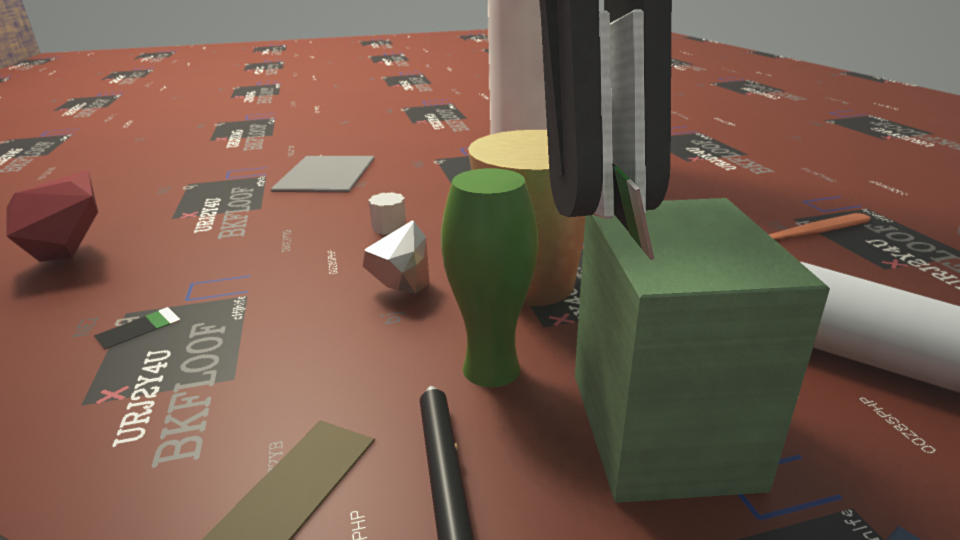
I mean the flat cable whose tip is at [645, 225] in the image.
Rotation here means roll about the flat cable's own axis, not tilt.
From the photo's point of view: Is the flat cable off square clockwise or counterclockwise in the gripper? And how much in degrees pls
counterclockwise, 18 degrees
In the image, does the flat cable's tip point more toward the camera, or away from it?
toward
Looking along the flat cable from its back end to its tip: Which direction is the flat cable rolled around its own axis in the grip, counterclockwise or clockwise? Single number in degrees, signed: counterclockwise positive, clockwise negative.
-18
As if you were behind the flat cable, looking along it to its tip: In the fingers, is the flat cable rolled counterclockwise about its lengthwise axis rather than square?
no
